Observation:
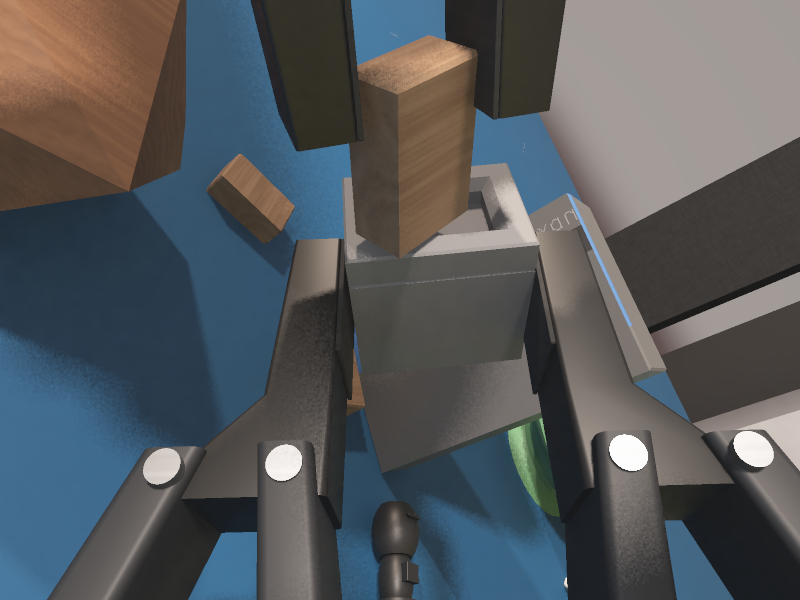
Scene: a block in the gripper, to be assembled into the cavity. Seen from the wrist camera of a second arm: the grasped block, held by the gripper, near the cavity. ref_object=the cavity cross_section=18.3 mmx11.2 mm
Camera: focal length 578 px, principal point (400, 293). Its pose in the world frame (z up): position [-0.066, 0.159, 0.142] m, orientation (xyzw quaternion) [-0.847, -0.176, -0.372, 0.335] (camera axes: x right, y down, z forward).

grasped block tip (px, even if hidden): (412, 224)
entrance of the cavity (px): (433, 207)
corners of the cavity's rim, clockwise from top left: (375, 192), (481, 182), (495, 223), (380, 234)
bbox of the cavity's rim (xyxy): [375, 182, 495, 234]
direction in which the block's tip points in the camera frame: [0.01, 0.73, 0.69]
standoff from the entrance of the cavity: 0.6 mm
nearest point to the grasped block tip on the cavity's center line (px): (433, 204)
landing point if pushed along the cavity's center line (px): (413, 227)
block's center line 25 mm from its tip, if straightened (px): (406, 70)

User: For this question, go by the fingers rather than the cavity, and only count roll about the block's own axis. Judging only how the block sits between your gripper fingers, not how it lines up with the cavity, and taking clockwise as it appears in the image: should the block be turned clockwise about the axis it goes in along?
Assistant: Yes

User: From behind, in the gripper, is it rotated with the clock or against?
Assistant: against

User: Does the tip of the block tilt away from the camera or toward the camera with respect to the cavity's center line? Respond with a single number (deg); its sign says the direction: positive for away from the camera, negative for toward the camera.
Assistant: -2

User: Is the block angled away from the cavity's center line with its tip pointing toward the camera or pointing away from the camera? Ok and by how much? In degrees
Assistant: toward, 2°

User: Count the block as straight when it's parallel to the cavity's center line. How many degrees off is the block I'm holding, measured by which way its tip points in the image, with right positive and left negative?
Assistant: -2°

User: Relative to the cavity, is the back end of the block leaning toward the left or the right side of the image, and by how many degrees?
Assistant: Toward the right side, 2 degrees

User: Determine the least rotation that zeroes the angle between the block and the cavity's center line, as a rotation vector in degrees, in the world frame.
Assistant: [1, -2, 2]

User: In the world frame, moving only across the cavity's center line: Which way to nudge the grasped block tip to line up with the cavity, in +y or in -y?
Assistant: +y

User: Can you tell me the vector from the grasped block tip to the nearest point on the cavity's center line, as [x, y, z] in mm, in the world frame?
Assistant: [2.0, 5.3, 2.4]

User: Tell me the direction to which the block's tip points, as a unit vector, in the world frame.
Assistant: [0.76, -0.04, -0.65]

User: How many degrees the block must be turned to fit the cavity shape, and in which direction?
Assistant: 43° clockwise

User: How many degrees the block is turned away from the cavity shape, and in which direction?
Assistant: 43° counterclockwise

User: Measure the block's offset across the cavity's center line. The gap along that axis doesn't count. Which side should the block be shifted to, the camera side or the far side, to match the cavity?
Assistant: The far side, 5.1 mm.

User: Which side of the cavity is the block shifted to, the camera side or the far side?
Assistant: The camera side, 5.1 mm.

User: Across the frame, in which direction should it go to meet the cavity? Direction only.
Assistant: right

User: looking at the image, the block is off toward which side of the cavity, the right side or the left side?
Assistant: the left side
